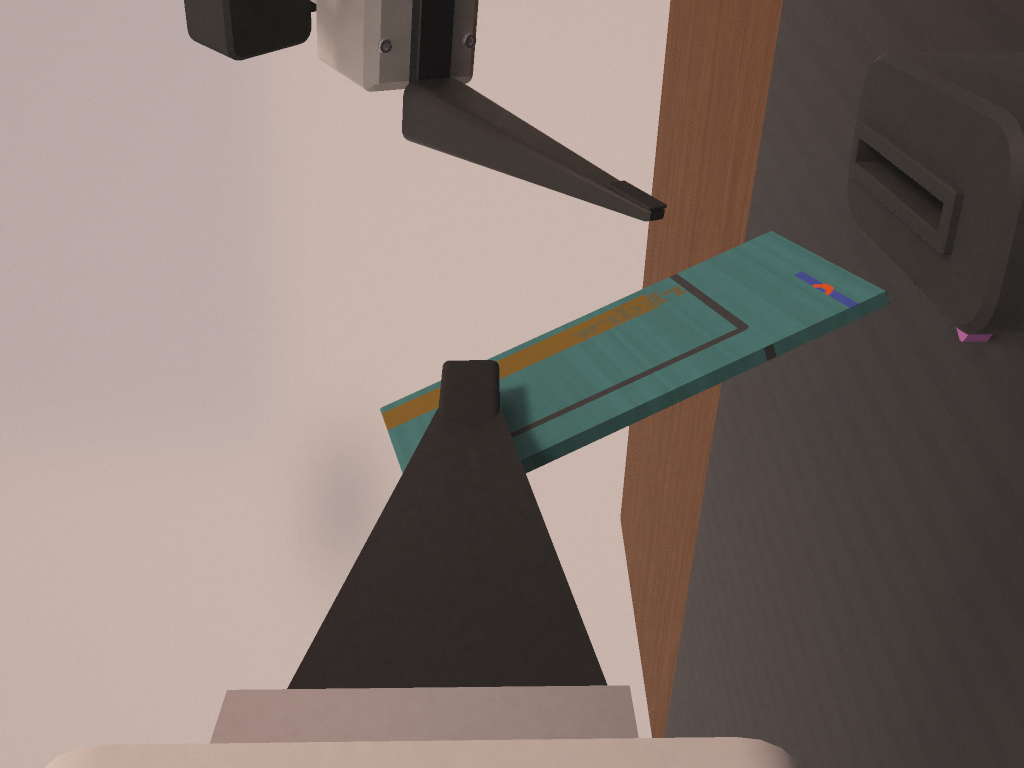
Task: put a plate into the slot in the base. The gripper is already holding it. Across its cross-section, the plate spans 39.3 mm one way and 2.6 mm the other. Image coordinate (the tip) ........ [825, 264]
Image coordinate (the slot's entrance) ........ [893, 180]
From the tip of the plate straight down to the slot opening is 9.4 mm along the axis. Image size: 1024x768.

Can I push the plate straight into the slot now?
No. Swing the plate's tail end 23° up in the image and 8° away from the camera, pivoting on its tip. Shift the plate 15 mm up in the image and 6 mm toward the camera. Then guide it straight in.

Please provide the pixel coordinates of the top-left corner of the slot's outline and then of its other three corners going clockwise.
[858, 137], [942, 203], [936, 232], [854, 161]

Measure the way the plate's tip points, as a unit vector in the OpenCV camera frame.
[0.91, -0.41, 0.08]

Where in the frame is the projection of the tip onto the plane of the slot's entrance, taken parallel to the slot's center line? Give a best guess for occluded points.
[876, 263]

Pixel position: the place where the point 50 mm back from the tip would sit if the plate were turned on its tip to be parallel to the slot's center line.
[551, 265]
